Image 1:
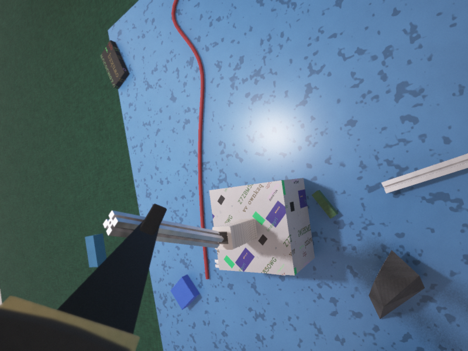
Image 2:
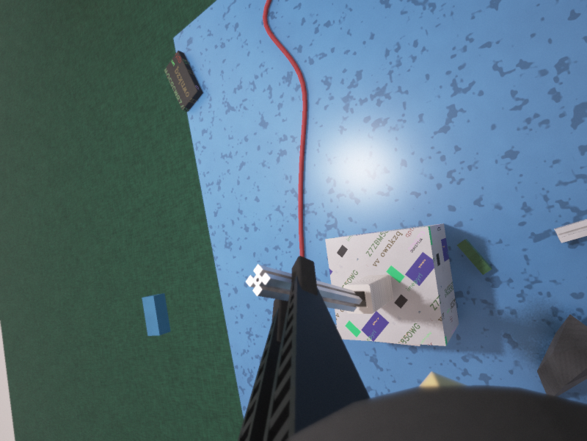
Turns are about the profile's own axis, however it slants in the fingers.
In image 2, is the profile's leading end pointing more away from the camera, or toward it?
away
